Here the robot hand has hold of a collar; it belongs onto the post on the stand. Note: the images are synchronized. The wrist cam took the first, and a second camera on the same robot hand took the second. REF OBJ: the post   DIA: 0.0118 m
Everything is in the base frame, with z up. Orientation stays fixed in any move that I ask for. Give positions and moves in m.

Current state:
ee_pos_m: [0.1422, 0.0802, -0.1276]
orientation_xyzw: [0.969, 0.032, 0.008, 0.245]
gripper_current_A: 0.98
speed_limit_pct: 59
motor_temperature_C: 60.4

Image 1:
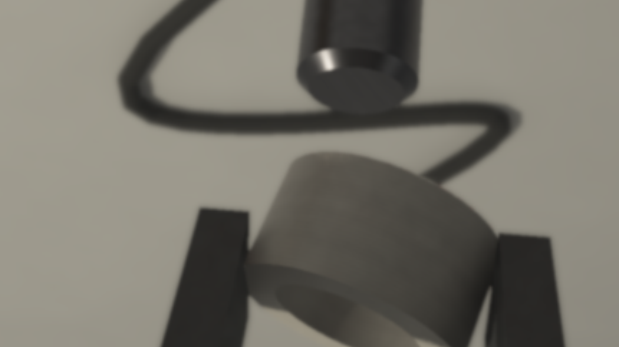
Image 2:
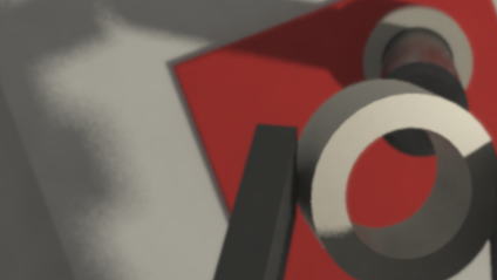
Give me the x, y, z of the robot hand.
[0.1422, 0.0802, -0.1276]

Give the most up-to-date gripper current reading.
0.98 A
